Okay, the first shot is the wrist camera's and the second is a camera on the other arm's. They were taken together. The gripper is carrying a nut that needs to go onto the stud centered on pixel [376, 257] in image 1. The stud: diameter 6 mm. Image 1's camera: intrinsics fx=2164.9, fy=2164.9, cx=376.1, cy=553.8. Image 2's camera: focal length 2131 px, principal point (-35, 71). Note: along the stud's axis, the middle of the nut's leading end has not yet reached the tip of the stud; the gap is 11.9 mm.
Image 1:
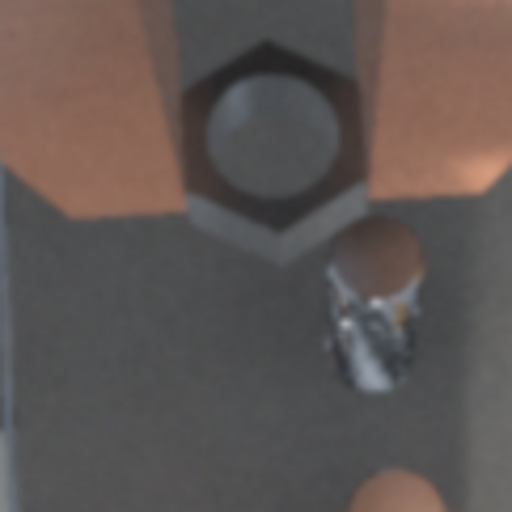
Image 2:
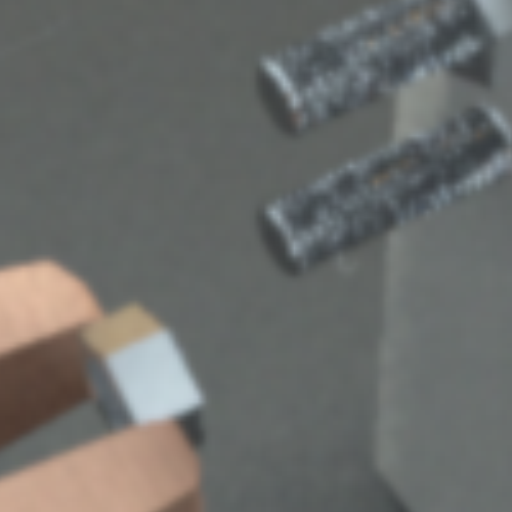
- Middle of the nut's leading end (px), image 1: (275, 172)
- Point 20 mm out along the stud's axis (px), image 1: (384, 126)
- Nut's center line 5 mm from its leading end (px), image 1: (273, 136)
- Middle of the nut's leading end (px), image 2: (173, 372)
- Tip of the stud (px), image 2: (275, 241)
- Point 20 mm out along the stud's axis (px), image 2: (36, 352)
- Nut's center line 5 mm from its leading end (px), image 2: (111, 401)
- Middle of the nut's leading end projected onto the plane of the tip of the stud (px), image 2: (316, 304)
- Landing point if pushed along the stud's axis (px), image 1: (280, 247)
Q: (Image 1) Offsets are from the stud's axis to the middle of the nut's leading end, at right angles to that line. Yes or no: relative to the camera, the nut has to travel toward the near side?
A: Yes
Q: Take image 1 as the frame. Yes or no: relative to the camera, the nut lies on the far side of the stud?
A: Yes
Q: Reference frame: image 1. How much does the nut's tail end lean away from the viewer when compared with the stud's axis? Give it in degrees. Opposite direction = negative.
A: 0
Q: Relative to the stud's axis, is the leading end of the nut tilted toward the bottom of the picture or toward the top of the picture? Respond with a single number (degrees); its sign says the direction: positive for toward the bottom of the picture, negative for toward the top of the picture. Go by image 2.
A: 0
